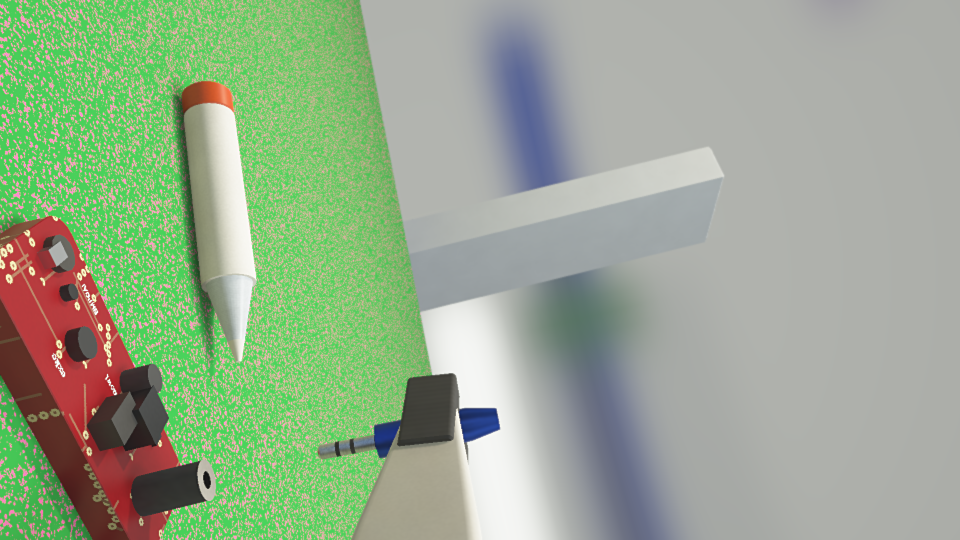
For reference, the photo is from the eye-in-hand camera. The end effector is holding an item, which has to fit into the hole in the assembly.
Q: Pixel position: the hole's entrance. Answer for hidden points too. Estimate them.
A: x=206, y=480

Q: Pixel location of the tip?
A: x=318, y=452

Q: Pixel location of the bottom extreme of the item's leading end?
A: x=319, y=457

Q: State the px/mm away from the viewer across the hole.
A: 1.9

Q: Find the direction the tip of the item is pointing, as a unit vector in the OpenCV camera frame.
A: [-0.98, 0.18, -0.03]

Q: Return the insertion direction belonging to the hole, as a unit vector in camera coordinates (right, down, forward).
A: [-0.97, 0.24, 0.00]

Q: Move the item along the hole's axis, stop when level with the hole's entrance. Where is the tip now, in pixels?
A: x=221, y=476

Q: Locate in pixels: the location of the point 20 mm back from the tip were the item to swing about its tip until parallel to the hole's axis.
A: x=401, y=432

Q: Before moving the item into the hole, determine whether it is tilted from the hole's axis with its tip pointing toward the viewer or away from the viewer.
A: toward

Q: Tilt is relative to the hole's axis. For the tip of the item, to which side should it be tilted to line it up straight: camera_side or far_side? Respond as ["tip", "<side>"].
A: ["tip", "far_side"]

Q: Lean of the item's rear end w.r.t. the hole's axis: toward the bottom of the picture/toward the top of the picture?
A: down

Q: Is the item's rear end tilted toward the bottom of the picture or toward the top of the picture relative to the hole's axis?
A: down

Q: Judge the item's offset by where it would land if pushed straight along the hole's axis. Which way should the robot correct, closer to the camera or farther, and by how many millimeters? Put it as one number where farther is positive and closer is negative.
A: -8.6 mm

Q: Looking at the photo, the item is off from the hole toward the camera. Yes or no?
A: No

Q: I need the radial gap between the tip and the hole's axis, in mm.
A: 8.6
